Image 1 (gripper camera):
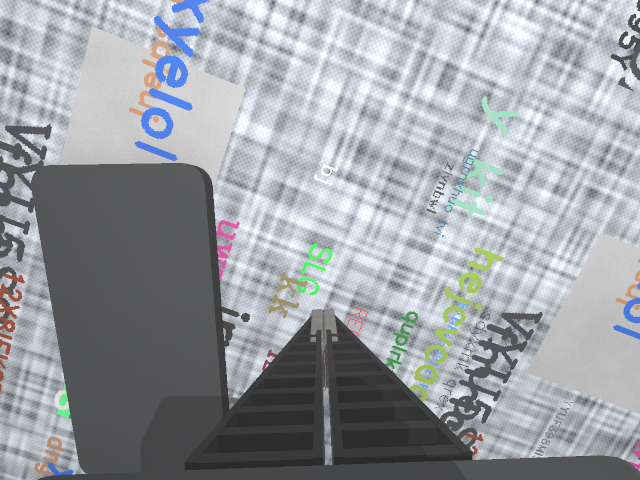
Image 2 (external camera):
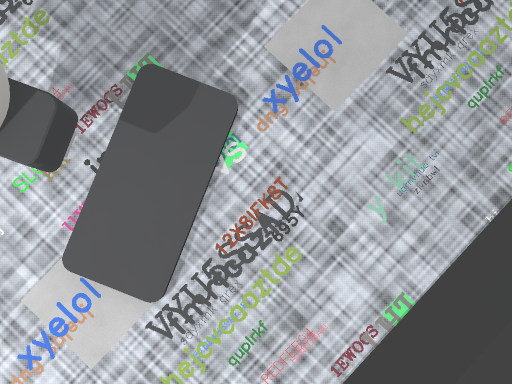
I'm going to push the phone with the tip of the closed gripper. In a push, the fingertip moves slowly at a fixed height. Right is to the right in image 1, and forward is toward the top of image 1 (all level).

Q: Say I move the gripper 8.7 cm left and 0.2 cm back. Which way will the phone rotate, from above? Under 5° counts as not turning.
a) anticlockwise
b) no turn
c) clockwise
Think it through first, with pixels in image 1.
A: The push goes from (323, 326) to (140, 330).
In image 1, it goes mostly left.
The center of mass is at (142, 330).
The push's line passes through the center of mass.
Pushing left, through the center of mass, slides it with almost no turn.
Answer: b

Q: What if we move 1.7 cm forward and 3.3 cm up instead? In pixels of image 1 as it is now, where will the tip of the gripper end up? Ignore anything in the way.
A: (325, 323)
